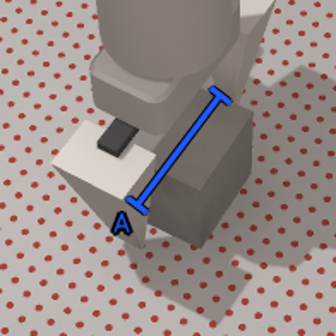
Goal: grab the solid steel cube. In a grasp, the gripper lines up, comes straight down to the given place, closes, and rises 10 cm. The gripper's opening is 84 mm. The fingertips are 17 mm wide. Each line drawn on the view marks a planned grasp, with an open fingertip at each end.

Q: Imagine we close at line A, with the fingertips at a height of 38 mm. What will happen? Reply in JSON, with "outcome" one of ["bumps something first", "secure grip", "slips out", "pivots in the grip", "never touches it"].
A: {"outcome": "secure grip"}
